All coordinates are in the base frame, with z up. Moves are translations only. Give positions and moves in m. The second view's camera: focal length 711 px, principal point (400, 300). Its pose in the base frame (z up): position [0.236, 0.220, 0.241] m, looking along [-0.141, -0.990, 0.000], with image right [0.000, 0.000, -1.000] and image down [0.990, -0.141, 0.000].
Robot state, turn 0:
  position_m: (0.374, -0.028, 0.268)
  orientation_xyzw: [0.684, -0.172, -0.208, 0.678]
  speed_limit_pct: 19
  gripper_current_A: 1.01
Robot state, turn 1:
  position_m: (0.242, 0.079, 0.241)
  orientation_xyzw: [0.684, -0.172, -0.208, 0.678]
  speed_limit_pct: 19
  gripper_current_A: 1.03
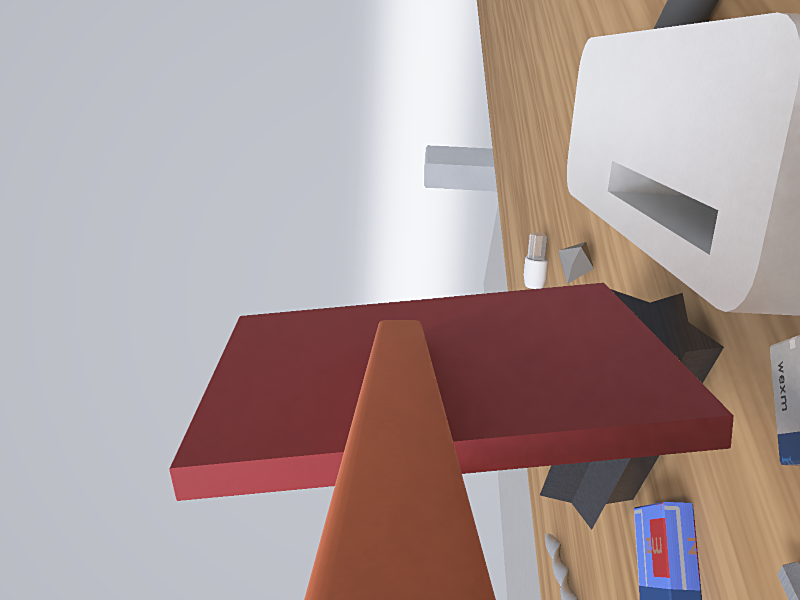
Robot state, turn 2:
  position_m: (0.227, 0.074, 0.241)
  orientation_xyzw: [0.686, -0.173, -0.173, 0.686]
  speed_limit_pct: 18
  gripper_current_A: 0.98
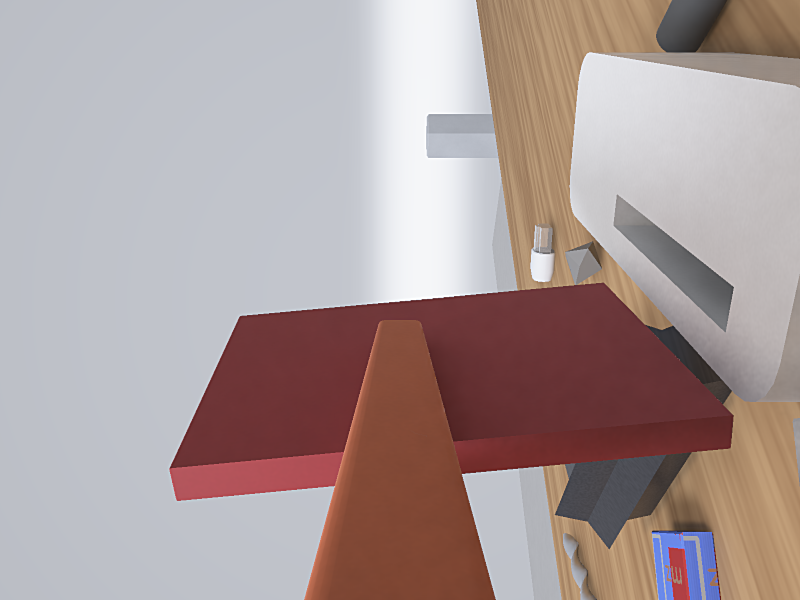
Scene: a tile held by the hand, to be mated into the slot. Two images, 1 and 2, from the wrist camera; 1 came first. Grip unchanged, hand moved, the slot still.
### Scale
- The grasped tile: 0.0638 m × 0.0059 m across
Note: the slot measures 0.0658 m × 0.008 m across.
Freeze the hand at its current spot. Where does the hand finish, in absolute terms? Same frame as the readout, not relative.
(0.227, 0.074, 0.241)
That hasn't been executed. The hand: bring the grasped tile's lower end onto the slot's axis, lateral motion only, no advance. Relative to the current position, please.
(-0.020, -0.003, 0.000)
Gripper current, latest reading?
0.98 A
